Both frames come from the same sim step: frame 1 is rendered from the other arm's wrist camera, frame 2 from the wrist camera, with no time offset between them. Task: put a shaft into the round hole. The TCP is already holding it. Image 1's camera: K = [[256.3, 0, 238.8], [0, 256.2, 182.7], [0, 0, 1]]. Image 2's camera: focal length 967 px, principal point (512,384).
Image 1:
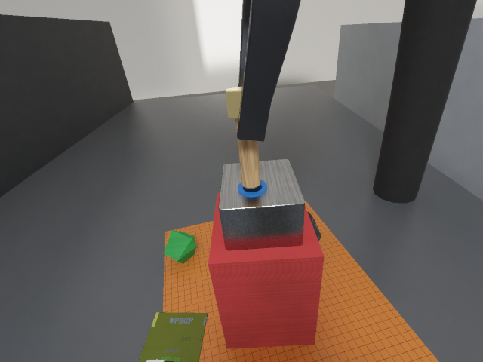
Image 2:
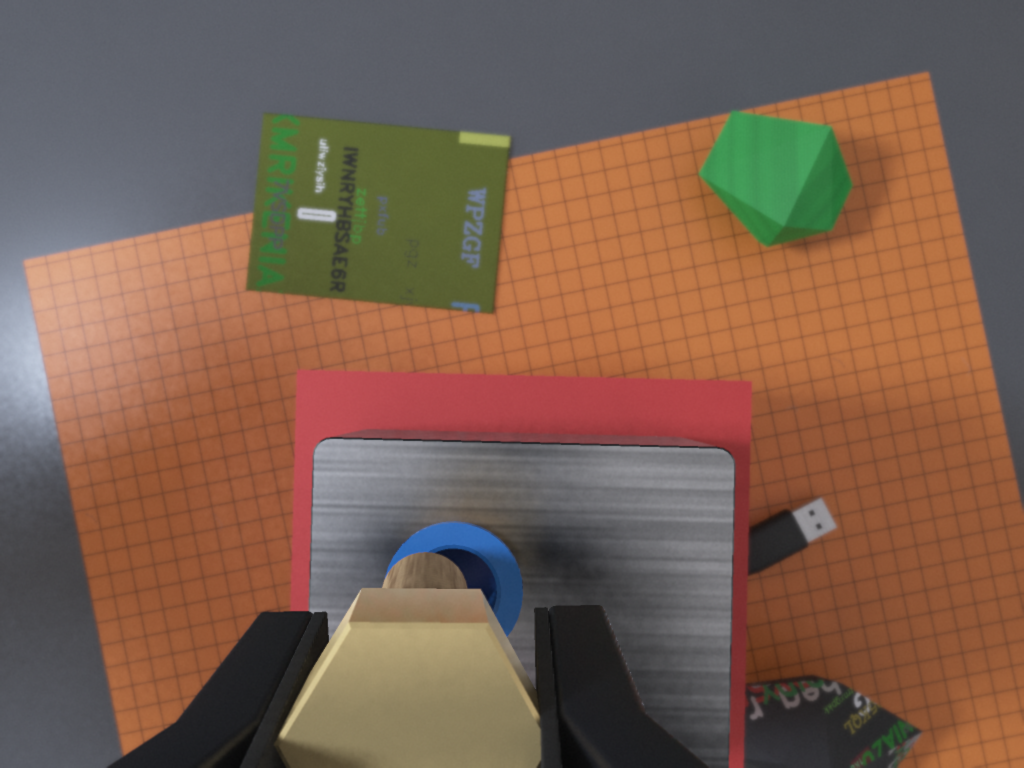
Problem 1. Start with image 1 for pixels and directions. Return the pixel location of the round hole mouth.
(252,186)
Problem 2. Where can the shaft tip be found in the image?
(251,185)
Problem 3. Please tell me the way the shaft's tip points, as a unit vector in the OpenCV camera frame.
[0.10, 0.89, 0.44]
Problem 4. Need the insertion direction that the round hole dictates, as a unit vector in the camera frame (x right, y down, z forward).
[0.09, 0.85, 0.51]
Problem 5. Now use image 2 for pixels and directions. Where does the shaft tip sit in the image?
(424,593)
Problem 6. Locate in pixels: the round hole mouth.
(453,592)
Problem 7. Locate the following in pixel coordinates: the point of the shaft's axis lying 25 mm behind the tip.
(422,627)
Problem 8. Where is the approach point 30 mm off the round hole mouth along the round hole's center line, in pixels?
(439,634)
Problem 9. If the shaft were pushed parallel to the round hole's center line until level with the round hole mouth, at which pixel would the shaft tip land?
(427,588)
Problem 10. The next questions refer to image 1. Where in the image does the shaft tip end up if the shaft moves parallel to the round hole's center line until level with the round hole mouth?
(251,189)
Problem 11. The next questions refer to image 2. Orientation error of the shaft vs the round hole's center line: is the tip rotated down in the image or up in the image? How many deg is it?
0°
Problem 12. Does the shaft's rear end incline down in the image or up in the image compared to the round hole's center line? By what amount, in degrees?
0°
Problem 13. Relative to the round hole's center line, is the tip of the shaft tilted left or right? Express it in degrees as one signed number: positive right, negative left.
-5
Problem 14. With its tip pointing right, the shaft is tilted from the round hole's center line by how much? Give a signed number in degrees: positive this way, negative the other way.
-5
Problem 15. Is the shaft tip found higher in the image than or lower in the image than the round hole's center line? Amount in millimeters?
0.7 mm higher
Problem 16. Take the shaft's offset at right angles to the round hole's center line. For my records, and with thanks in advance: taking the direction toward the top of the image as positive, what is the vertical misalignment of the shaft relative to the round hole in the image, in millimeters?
+0.7 mm
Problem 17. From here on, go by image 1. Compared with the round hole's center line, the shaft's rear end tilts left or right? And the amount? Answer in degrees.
0°
